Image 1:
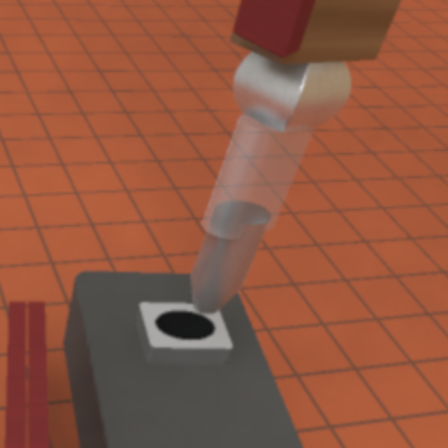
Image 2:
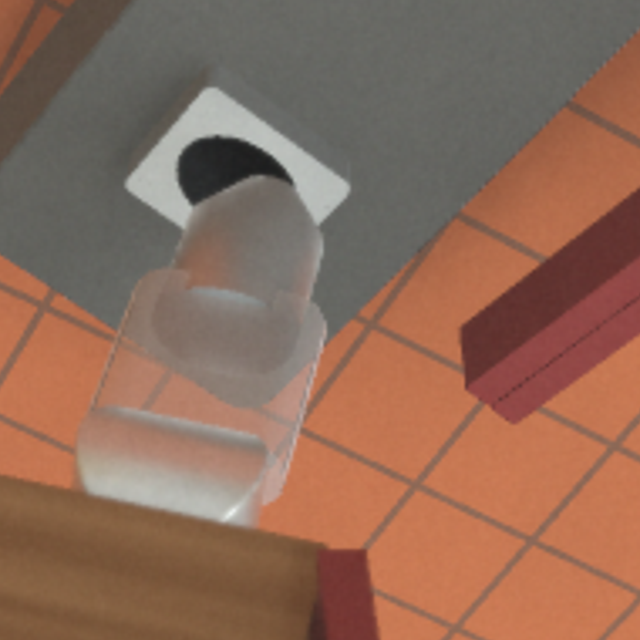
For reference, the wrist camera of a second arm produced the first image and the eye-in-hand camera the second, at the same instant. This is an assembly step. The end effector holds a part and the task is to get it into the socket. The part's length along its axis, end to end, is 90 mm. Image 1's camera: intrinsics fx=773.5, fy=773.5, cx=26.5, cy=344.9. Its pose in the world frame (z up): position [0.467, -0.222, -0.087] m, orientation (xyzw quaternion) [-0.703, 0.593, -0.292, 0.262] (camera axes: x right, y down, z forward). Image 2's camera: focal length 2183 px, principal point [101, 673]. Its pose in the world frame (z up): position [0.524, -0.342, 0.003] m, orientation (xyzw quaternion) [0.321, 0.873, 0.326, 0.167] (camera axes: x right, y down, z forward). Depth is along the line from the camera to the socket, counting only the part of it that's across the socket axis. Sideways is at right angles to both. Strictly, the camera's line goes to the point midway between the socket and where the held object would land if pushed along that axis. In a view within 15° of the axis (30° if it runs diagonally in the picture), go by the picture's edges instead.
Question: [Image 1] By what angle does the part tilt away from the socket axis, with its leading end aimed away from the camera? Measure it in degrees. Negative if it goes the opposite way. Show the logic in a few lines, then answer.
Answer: Leading end at [206, 307]
50 mm back along its center line: [292, 83]
If it were straight, that would be at [280, 95]
The difference has a component of 18.3 px further from the camera
At about 2.29 px/mm, that's 18.3 / 2.29 = 8.0 mm
Its rear end leans asin(8.0 / 50) = 9° that way, so its leading end points nearer to the camera
Final answer: -9
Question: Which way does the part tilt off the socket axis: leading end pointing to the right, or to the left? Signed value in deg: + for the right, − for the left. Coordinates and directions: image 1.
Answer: -2
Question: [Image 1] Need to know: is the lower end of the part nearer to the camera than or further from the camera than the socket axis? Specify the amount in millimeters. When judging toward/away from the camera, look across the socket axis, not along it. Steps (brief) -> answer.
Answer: Image 1: leading end at [206, 307], socket at [185, 325]
Image 2: leading end at [268, 196], socket at [237, 186]
Let g be the gap along the axis, d the offset away from image 1's camera, and s the offset to the right in image 1
s ≈ 3.3 mm
In image 1 it looks 5.0 mm out along the axis: 0.77 g + 0.64 d - 0.01 s = 5.0
In image 2 it looks 3.2 mm across the axis (right is positive): -0.87 d - 0.5 s = 3.2
Solving: g = 11.2 mm, d = -5.6 mm
Final answer: 5.6 mm nearer
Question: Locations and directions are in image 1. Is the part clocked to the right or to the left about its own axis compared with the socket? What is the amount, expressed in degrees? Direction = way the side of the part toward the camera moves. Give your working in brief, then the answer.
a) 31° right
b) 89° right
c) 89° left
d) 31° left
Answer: Across its leading end, its midline runs from [198, 302] to [214, 313]
Matched to the socket, that would run from [203, 301] to [209, 313]
So it's rolled about 31° to the right
Final answer: a
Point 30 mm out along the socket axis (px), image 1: [219, 220]
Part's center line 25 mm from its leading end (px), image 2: [220, 341]
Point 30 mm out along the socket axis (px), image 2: [226, 344]
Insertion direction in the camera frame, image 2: [0.08, -0.68, 0.73]
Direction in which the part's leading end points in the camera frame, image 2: [0.23, -0.70, 0.68]
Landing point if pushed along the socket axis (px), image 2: [271, 142]
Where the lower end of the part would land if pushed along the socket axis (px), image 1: [193, 344]
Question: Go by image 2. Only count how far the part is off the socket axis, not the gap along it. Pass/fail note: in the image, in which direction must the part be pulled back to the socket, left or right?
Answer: Left
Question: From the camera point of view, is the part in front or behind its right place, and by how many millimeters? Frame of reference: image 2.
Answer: In front, 5.5 mm
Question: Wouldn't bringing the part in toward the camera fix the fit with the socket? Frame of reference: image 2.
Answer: No
